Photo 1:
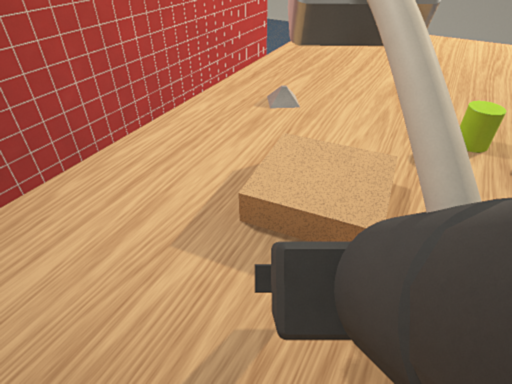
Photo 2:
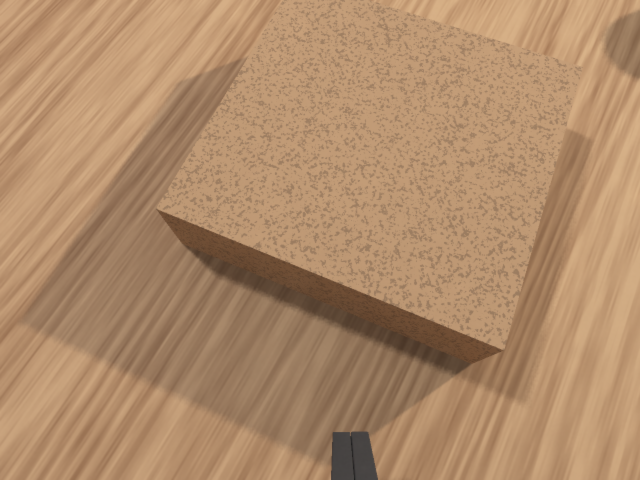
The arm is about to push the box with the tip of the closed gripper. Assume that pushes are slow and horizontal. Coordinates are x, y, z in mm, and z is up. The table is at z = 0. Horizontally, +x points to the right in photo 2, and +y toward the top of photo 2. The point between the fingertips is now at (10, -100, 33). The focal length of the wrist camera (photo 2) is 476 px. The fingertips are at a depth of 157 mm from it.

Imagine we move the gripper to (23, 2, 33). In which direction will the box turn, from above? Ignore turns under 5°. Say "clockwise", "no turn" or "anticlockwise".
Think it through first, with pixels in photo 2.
The push goes from (349, 453) to (376, 181).
In photo 2, it goes mostly up.
The center of mass is at (378, 157). Projected to the push's height, it's at (381, 139).
The push's line passes through the center of mass.
Pushing up, through the center of mass, slides it with almost no turn.
Answer: no turn

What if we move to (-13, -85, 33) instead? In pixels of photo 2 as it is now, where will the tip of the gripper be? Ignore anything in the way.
(280, 407)

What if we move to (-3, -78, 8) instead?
(311, 390)
